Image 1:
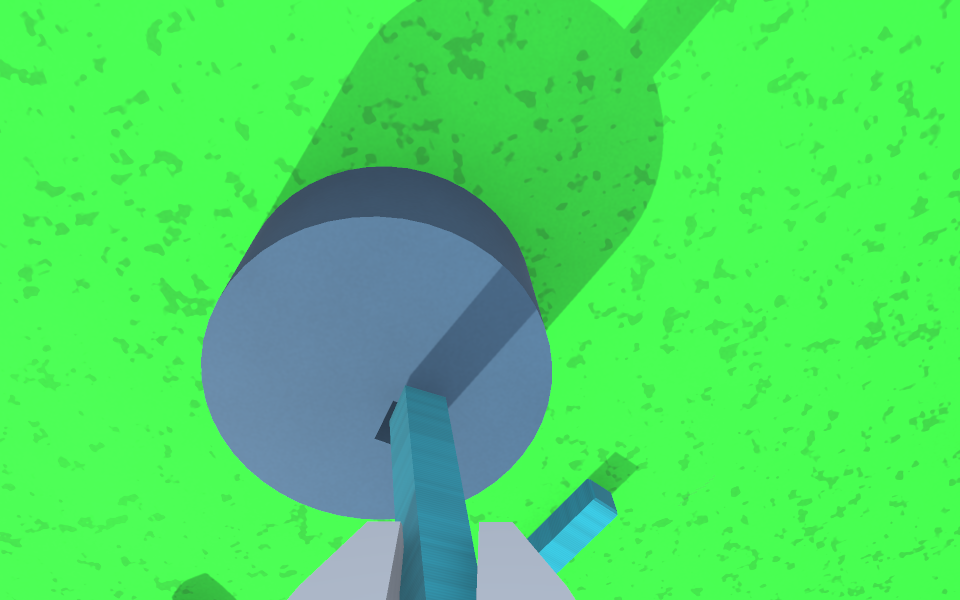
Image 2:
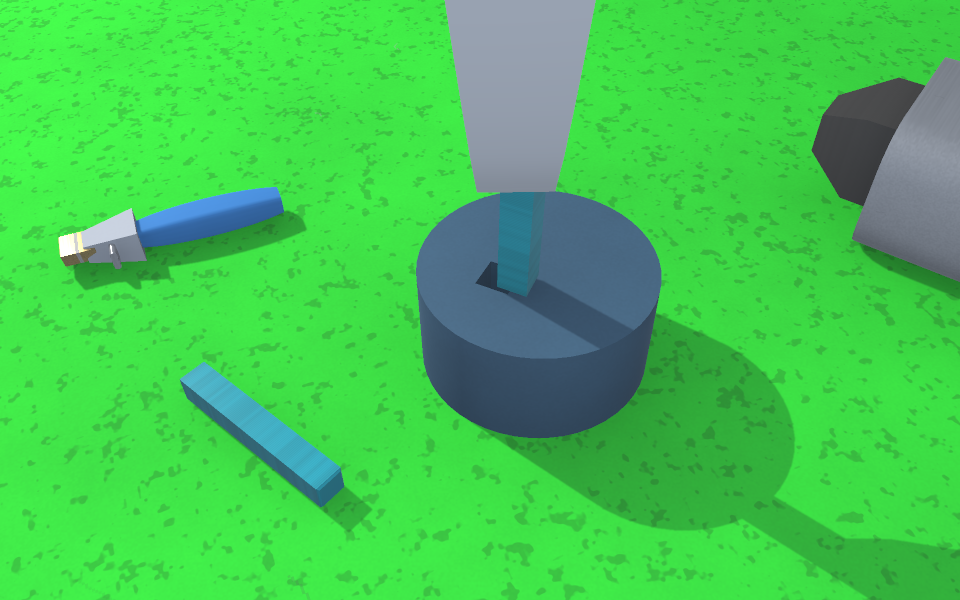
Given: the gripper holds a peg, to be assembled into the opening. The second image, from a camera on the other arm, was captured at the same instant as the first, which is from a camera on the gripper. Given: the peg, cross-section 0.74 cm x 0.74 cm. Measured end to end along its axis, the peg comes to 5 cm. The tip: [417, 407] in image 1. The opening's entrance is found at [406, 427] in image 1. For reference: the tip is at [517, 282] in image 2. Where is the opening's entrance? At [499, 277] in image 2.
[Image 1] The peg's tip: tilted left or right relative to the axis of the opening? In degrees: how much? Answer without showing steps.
Left, 4°
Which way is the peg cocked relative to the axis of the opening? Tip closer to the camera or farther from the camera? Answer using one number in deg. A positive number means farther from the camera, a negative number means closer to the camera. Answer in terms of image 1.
1
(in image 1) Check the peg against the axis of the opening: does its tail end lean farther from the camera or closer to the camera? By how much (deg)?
Closer, 1°
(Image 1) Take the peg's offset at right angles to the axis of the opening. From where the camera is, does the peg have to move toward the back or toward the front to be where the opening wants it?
back
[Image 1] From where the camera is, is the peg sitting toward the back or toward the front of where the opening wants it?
front
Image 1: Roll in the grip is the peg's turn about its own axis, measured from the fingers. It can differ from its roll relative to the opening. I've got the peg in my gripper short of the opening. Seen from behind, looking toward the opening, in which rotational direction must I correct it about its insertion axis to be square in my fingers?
Counter-clockwise
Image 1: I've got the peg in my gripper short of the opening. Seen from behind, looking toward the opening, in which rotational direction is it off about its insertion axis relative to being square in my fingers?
Clockwise
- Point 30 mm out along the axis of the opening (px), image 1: [400, 549]
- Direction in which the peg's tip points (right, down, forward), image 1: [-0.14, -0.40, 0.91]
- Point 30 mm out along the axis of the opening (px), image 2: [500, 176]
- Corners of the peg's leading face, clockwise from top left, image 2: [510, 268], [535, 277], [525, 296], [499, 287]
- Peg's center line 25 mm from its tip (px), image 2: [522, 205]
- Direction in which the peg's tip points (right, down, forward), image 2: [-0.01, 0.65, 0.76]
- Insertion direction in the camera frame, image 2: [0.01, 0.71, 0.71]
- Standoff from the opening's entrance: 1 mm
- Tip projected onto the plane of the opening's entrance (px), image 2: [517, 283]
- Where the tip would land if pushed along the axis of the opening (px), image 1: [417, 406]
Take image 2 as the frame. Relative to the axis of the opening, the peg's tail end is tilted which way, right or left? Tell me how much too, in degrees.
Right, 1°
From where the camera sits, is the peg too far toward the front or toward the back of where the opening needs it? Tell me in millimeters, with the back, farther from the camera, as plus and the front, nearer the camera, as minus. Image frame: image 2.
-2 mm
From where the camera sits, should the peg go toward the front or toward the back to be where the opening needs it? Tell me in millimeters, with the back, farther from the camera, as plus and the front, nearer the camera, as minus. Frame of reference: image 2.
+2 mm
